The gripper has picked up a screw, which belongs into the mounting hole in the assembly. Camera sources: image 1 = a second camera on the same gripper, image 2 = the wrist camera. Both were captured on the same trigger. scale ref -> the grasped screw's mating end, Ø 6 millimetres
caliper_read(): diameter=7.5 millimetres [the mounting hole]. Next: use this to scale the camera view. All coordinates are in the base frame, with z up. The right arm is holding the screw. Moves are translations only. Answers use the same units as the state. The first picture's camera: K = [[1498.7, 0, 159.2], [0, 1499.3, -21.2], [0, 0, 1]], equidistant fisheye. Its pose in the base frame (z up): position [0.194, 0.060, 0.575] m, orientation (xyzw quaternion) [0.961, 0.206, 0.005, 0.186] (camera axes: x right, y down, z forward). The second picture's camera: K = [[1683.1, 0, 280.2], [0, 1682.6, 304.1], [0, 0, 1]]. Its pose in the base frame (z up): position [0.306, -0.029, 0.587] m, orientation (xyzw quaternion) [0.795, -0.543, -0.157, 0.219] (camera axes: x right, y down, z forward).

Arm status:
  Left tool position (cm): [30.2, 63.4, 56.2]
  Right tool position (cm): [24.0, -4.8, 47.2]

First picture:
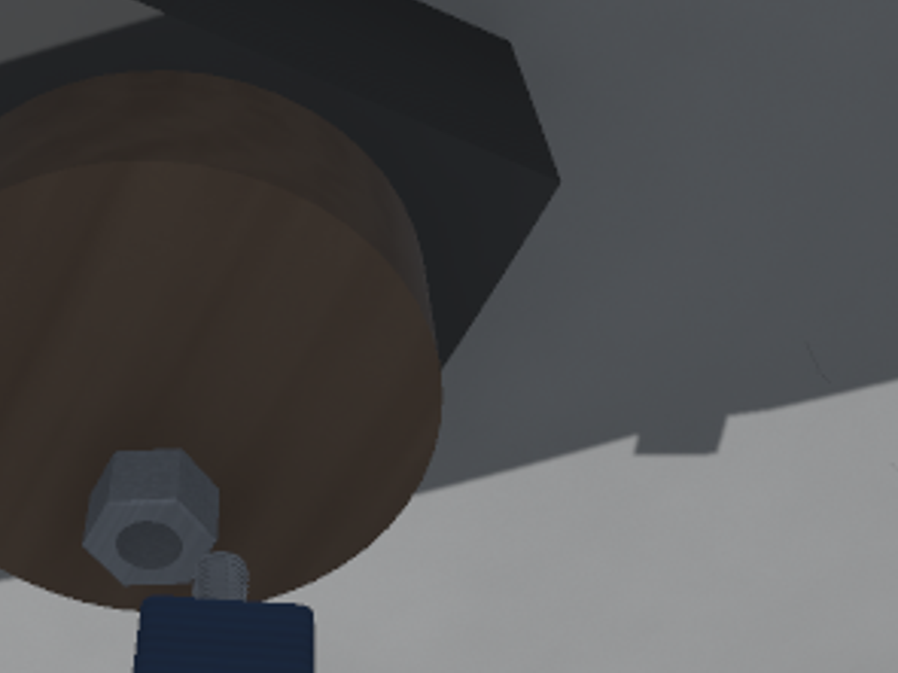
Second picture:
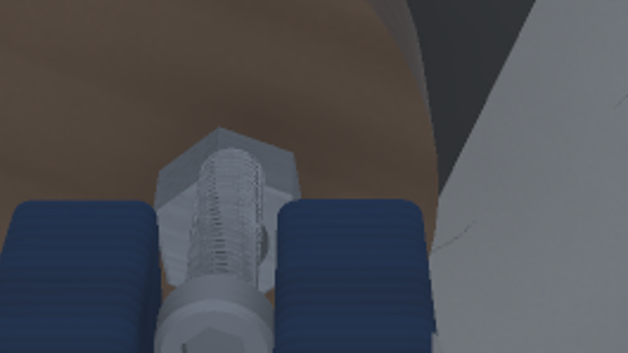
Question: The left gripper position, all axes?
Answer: [30.2, 63.4, 56.2]

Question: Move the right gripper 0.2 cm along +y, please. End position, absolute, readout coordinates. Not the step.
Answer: [24.0, -4.6, 47.2]
